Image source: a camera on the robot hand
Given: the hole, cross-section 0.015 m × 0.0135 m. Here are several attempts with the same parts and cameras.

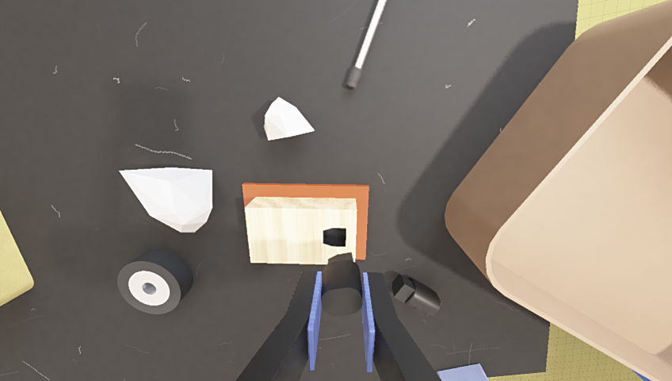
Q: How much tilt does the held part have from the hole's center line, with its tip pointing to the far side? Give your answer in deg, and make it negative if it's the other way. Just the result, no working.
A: 0.4
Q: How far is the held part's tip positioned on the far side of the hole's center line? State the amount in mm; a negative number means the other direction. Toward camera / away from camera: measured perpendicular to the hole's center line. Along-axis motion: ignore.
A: 8.0

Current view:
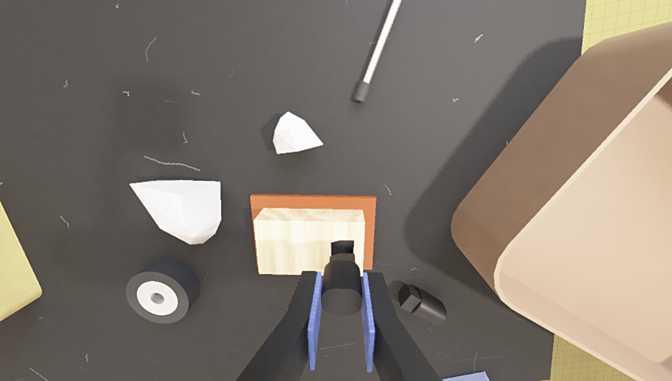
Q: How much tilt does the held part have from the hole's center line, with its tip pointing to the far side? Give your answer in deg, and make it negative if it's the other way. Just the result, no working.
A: 0.0
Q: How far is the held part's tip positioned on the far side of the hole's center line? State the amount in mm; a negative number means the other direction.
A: 0.0

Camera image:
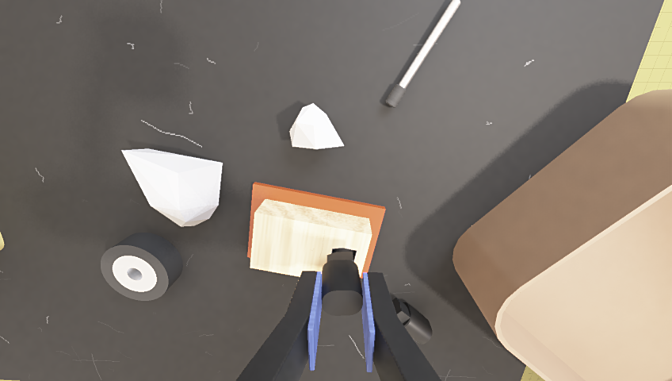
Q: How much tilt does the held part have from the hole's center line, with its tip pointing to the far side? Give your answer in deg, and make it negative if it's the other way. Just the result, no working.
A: -0.5
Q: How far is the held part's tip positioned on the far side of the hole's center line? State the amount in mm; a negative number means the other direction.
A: -2.1

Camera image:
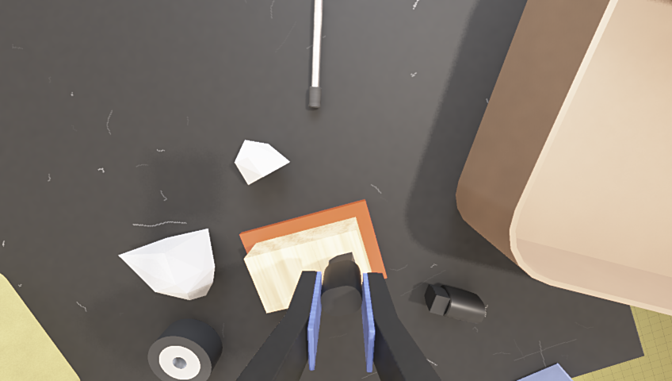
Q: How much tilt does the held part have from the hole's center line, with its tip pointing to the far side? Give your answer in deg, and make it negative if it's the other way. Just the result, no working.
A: 0.0
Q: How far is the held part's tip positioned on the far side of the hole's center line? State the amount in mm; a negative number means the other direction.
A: 0.0

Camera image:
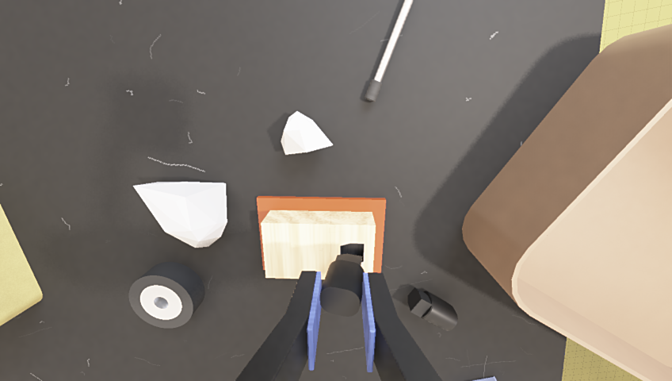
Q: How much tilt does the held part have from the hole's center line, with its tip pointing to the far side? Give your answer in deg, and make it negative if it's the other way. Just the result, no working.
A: 0.8
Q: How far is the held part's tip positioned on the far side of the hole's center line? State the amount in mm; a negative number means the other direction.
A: 0.3

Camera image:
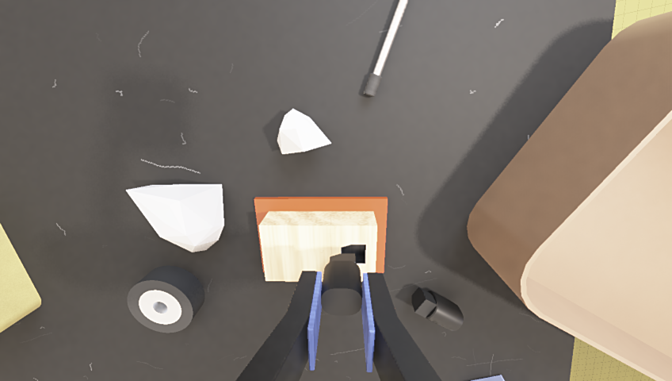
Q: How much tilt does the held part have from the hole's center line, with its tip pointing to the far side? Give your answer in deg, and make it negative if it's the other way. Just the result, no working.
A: 1.4
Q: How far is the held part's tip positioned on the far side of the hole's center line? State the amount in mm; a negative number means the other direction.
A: 2.0

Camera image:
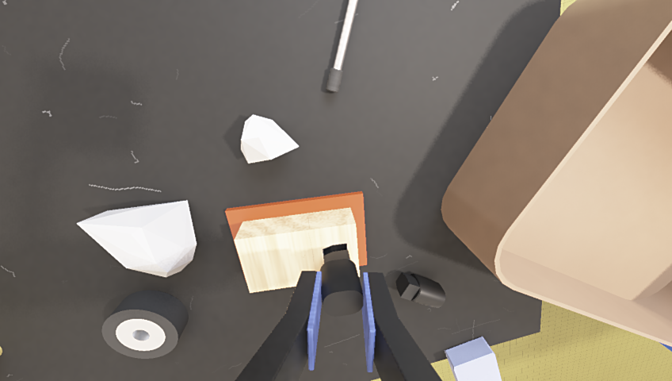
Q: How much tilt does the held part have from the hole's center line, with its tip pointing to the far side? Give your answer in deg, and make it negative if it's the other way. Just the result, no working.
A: 0.0
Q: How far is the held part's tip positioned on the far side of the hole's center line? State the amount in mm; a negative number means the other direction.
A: 0.0

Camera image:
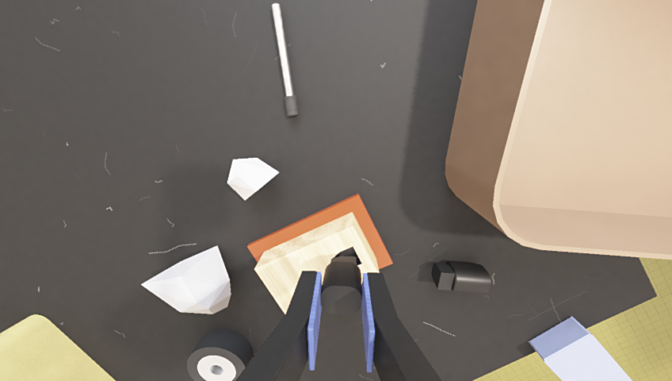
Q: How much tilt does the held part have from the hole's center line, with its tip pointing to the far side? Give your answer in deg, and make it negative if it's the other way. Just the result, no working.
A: 5.3
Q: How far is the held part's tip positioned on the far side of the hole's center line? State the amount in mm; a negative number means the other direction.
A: -0.7
